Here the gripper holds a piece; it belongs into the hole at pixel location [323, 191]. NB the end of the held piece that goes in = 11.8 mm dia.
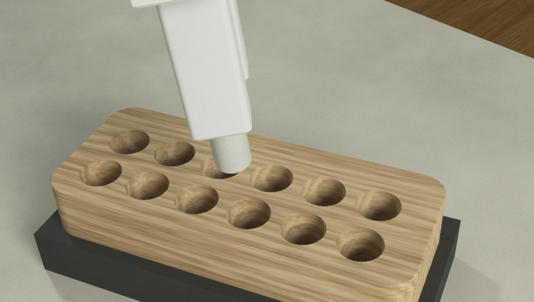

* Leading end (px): [233, 162]
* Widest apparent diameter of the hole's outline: 45 px
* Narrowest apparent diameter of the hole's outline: 29 px
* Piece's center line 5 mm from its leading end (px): [231, 150]
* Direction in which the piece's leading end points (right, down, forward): [0.15, 0.78, 0.61]
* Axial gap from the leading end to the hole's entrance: 22.9 mm
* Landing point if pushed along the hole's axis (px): [238, 216]
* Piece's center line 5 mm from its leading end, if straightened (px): [232, 150]
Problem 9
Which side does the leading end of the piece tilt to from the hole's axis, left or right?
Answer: Right
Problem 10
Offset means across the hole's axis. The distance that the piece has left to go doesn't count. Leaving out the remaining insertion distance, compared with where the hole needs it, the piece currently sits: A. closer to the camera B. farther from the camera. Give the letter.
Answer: A
